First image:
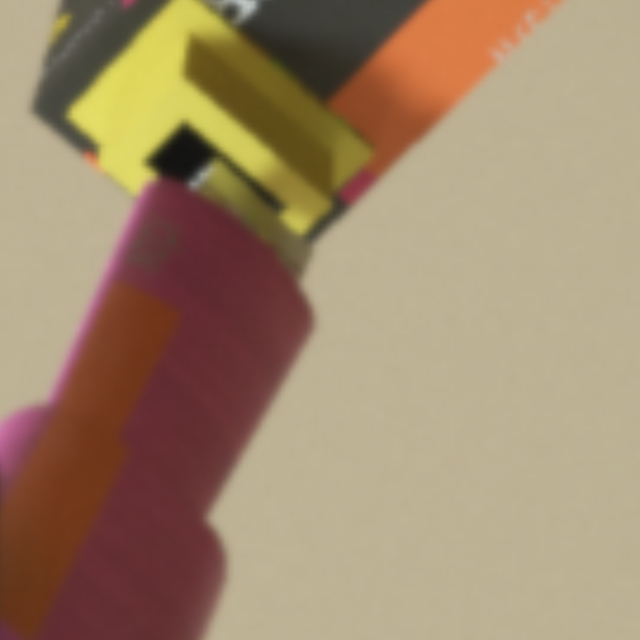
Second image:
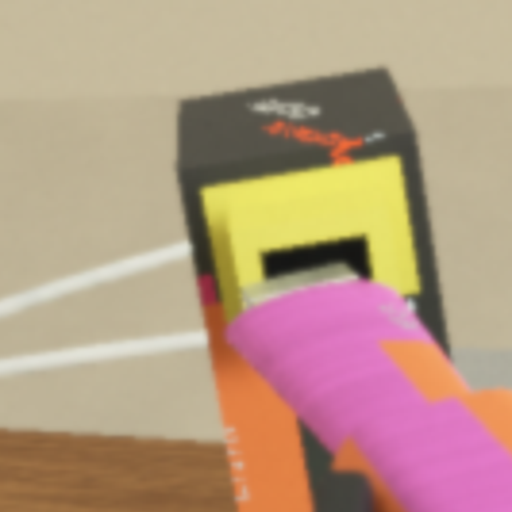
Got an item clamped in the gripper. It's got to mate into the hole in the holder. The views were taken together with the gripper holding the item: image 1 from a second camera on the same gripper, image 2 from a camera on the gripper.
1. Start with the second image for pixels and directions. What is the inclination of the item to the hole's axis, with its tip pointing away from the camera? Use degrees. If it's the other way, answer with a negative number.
0

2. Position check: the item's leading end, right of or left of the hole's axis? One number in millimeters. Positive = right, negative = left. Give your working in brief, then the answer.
Tip at (295, 295), hole at (316, 266)
Gap along the axis ≈ 4.3 mm
Pushed straight in, it lands at (293, 281)
Its miss has a component of 26.2 px left
Scale that way ≈ 11.47 px/mm
Offset = 26.2 / 11.47 = 2.3 mm
So: -2.3

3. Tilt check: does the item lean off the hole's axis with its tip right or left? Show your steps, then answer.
Tip at (295, 295)
50 mm back along its center line: (448, 478)
If it were straight, that would be at (327, 505)
The difference has a component of 124.7 px right
At about 15.42 px/mm, that's 124.7 / 15.42 = 8.1 mm
Its rear end leans asin(8.1 / 50) = 9° that way, so its tip points left
So: left

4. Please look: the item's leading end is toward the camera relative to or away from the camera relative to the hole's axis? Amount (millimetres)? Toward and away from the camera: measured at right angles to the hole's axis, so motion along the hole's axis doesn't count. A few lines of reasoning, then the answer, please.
The second image: tip at (295, 295), hole at (316, 266)
The first image: tip at (247, 221), hole at (214, 184)
Let g be the gap along the axis, d the offset away from the second image's camera, and s the offset to the right in the second image
s ≈ -2.3 mm
In the second image it looks 2.1 mm out along the axis: 0.27 g + 0.96 d + 0.02 s = 2.1
In the first image it looks 2.2 mm out along the axis: 0.42 g - 0.74 d - 0.52 s = 2.2
Solving: g = 4.2 mm, d = 1.0 mm
So: 1.0 mm away
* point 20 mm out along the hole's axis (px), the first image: (197, 319)
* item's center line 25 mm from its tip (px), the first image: (177, 360)
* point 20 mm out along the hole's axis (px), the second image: (329, 331)
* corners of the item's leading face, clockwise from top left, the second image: (242, 285), (339, 263), (347, 304), (250, 326)
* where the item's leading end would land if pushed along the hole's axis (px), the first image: (249, 194)
